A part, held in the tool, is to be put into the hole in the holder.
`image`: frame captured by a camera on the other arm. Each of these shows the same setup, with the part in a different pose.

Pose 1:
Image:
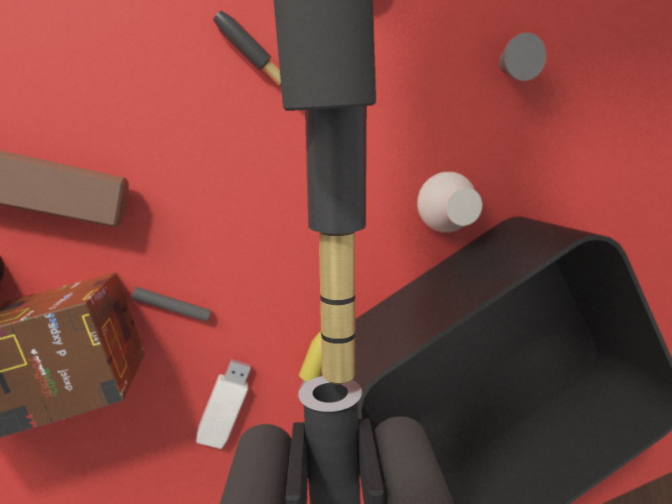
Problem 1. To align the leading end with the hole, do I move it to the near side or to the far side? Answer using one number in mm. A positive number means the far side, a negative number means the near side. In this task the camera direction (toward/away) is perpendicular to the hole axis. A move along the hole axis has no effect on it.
1.2
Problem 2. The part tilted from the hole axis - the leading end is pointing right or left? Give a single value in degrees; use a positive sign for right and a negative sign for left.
-1
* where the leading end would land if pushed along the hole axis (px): (339, 395)

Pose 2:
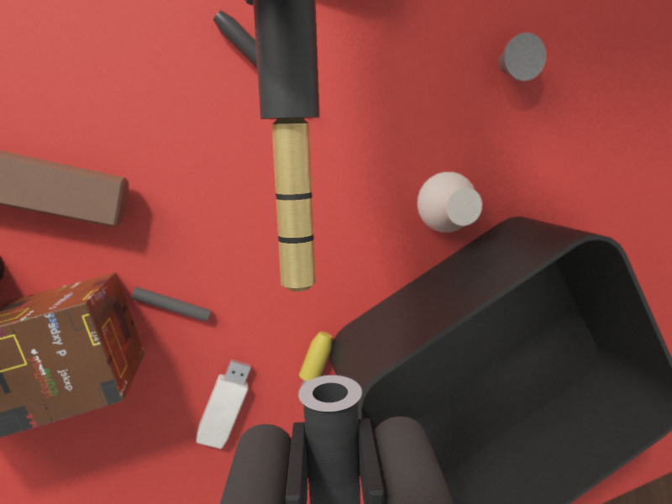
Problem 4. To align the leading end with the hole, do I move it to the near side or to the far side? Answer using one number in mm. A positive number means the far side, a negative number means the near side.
-0.5
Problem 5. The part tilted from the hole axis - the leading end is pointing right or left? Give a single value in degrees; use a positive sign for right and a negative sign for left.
-1
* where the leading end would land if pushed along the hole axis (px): (305, 392)

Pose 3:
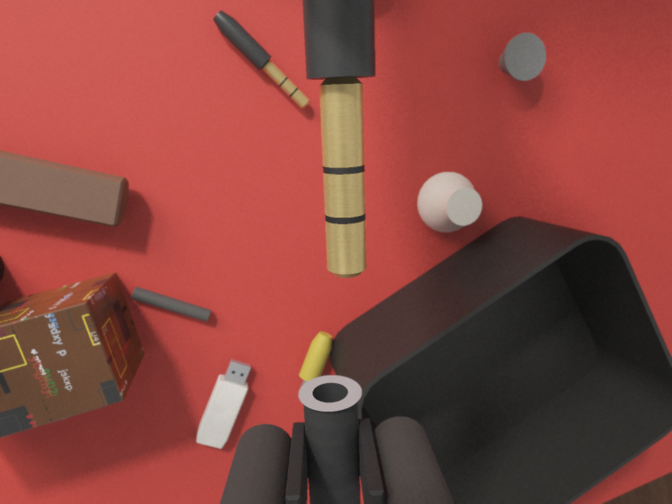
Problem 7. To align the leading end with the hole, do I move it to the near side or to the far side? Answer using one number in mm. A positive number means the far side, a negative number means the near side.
8.7
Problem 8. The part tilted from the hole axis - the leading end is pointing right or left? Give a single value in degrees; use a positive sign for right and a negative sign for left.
0
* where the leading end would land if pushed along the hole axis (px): (351, 419)

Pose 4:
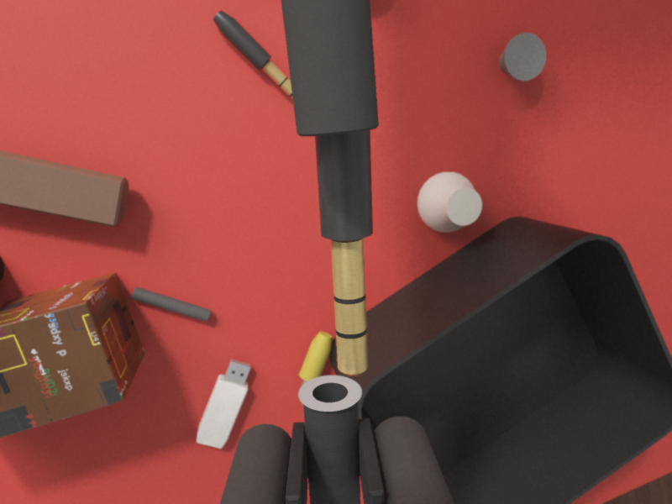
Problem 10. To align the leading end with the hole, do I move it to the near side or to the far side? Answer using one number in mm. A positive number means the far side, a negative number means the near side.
-7.7
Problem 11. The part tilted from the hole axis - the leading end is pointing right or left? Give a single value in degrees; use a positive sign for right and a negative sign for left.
1
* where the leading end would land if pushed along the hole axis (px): (353, 371)

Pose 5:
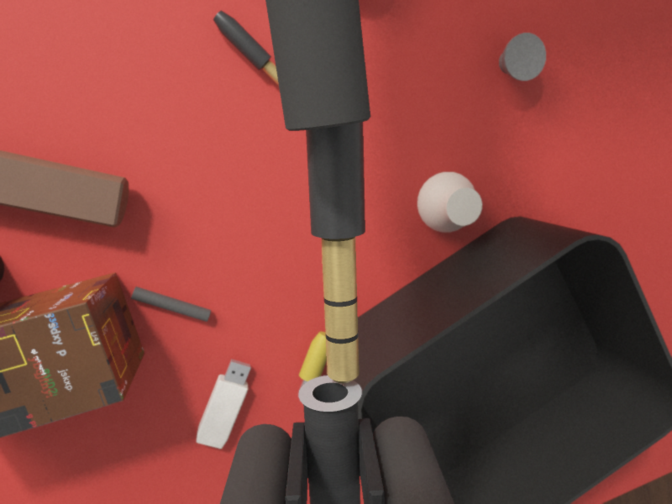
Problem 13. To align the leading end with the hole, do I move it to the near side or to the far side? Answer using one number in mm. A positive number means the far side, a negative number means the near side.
-2.8
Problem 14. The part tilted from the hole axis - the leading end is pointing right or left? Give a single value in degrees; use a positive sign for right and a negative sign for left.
0
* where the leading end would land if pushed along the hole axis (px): (343, 383)

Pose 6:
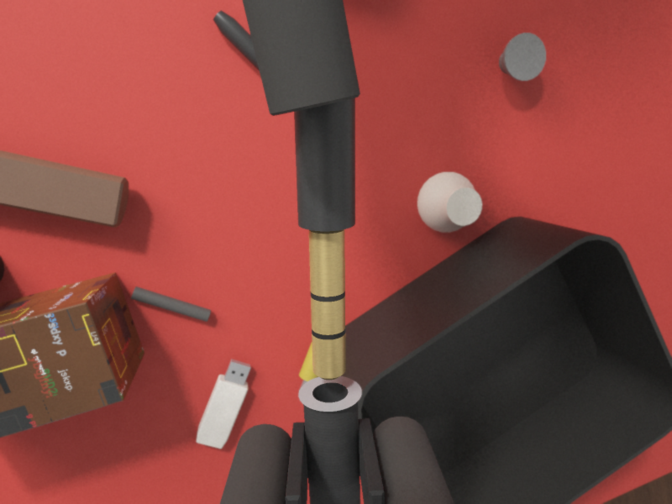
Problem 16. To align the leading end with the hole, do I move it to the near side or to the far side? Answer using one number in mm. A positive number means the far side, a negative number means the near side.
-0.1
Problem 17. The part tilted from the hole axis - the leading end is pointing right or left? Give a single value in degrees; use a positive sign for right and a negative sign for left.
-1
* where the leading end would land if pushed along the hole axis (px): (330, 392)

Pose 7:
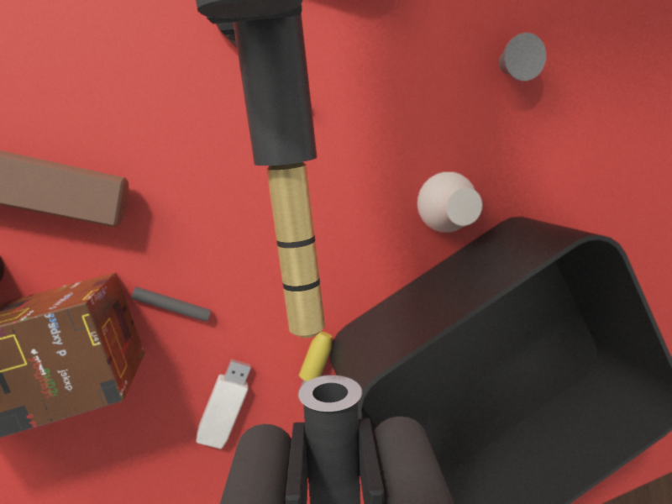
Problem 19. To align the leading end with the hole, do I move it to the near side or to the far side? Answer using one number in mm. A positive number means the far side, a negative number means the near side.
5.2
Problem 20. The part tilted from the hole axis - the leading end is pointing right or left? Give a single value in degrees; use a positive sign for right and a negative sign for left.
4
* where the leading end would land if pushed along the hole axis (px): (312, 409)
